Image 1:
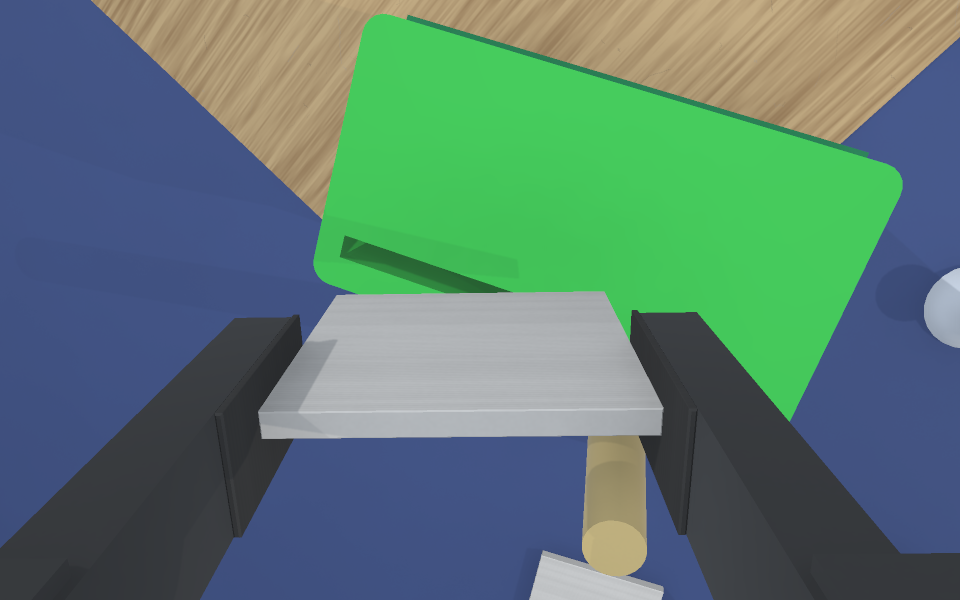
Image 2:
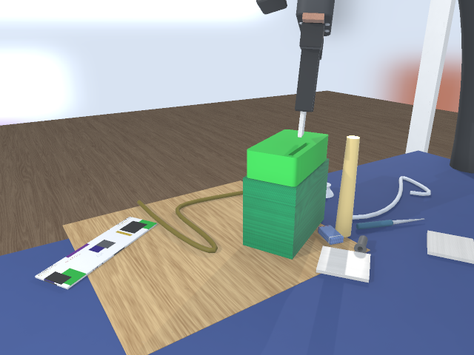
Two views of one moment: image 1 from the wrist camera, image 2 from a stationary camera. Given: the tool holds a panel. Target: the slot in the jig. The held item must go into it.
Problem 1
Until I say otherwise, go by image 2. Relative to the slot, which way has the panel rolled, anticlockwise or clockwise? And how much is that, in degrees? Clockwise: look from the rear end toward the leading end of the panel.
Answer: Anticlockwise, 17 degrees

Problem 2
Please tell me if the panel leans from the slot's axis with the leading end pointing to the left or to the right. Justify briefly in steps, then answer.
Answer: Leading end at [300, 135]
20 mm back along its center line: [302, 118]
If it were straight, that would be at [301, 118]
The difference has a component of 1.0 px to the right
At about 0.88 px/mm, that's 1.0 / 0.88 = 1.1 mm
Its rear end leans asin(1.1 / 20) = 3° that way, so its leading end points to the left
Answer: Left

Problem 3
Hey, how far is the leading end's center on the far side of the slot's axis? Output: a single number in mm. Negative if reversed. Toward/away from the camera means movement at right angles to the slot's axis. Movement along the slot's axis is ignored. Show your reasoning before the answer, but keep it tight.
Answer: Image 2: leading end at [300, 135], slot at [299, 148]
Image 1: leading end at [470, 302], slot at [455, 284]
Let g be the gap along the axis, d the offset away from image 2's camera, and s the offset to the right in image 2
s ≈ 0.3 mm
In image 2 it looks 15.5 mm out along the axis: 0.96 g + 0.28 d = 15.5
In image 1 it looks 0.6 mm out along the axis: 0.34 g - 0.67 d + 0.66 s = 0.6
Solving: g = 14.2 mm, d = 6.6 mm
Answer: 6.6

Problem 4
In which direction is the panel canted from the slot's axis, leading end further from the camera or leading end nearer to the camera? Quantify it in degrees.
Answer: Nearer, 10 degrees
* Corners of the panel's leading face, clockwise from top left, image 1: [337, 294], [604, 291], [603, 310], [338, 313]
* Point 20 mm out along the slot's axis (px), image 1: [433, 309]
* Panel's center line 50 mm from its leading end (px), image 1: [460, 414]
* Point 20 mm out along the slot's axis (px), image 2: [300, 131]
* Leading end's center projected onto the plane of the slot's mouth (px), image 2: [300, 147]
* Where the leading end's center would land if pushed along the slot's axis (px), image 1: [483, 285]

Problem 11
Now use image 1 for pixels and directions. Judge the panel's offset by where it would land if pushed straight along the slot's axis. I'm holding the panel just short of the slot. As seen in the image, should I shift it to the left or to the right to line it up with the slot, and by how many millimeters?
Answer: To the left, 6.5 mm

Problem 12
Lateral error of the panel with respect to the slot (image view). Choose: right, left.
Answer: Right
